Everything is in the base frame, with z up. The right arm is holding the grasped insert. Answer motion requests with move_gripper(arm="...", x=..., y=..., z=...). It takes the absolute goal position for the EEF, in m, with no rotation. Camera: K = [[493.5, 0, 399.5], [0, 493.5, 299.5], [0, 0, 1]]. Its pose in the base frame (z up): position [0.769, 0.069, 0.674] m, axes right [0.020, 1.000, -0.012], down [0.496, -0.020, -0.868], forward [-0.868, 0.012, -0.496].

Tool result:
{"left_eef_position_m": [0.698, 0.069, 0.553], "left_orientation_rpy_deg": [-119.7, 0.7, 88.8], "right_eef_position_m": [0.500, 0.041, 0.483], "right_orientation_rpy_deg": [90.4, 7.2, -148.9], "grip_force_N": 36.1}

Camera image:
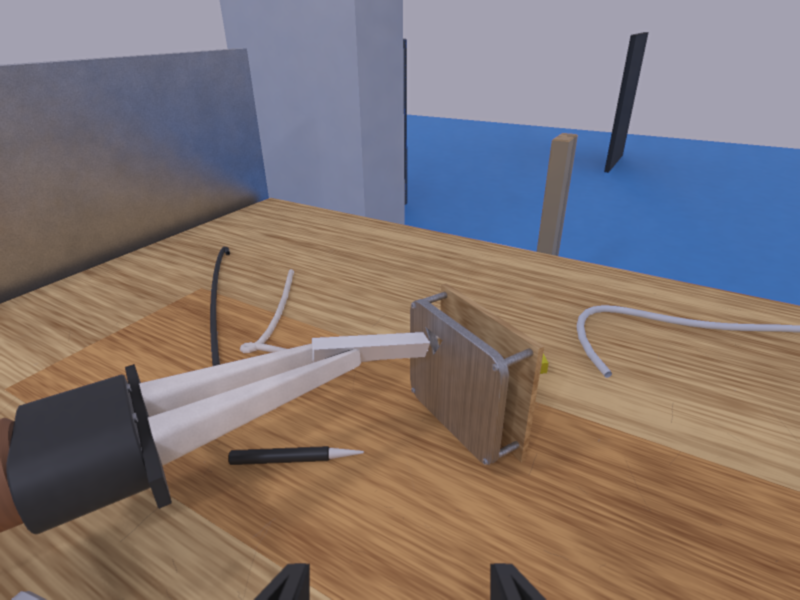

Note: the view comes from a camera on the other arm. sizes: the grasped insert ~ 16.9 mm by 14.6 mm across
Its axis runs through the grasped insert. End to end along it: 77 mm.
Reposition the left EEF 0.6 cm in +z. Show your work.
Now at [0.698, 0.069, 0.553]
Move by [0.000, 0.000, 0.006]
x: 0.698 + 0.000 = 0.698
y: 0.069 + 0.000 = 0.069
z: 0.553 + 0.006 = 0.559
So: move_gripper(arm="left", x=0.698, y=0.069, z=0.559)
